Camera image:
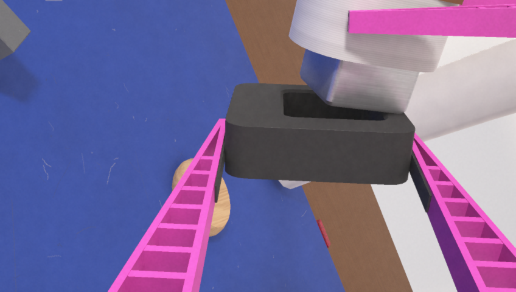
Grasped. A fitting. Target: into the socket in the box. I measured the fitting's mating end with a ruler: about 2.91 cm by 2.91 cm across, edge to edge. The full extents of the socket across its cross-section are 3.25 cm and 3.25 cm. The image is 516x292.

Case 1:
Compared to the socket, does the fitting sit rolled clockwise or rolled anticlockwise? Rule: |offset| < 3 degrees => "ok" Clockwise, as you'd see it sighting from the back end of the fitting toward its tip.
anticlockwise
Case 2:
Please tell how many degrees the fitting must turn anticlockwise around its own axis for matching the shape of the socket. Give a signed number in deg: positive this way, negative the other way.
-17
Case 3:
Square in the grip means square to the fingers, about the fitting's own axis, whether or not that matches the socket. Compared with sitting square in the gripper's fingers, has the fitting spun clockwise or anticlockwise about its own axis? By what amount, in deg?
17 degrees anticlockwise
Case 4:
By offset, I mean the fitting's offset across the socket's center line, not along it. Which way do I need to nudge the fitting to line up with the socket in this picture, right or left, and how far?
Left, 6.2 mm
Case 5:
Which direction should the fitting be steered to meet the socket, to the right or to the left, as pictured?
It should be steered to the left.
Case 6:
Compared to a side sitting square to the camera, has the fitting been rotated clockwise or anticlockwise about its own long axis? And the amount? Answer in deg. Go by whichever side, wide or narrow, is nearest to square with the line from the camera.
28 degrees anticlockwise
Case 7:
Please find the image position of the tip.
(349, 94)
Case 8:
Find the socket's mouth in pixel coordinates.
(330, 103)
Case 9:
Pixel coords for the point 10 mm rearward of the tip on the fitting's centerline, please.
(358, 66)
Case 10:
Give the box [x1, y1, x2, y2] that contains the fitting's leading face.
[299, 76, 404, 114]
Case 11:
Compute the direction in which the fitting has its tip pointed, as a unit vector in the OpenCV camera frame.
[-0.21, 0.90, 0.39]
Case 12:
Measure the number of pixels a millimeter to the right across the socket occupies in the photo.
2.9
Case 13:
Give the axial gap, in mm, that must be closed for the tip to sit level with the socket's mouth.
3.4 mm
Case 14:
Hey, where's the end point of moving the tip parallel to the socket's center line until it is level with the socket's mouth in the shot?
(348, 104)
